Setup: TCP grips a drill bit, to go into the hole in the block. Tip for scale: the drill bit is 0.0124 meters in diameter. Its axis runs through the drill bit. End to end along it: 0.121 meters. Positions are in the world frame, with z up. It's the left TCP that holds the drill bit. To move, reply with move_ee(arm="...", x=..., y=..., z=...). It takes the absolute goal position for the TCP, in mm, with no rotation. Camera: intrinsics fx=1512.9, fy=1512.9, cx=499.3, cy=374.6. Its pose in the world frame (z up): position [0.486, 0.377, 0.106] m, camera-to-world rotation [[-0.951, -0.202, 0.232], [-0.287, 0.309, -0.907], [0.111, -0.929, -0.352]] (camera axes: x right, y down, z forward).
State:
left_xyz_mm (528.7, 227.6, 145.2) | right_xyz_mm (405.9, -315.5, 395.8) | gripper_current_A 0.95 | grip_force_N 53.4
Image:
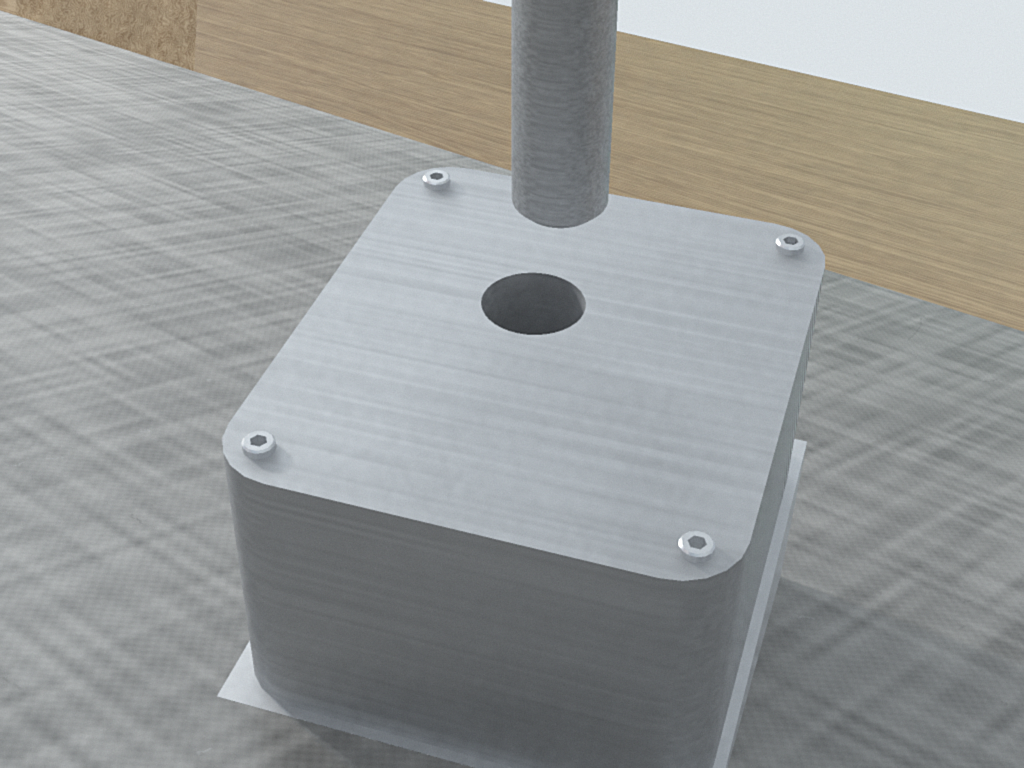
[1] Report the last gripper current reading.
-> 0.95 A
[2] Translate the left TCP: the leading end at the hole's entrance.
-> move_ee(arm="left", x=532.0, y=221.7, z=129.7)
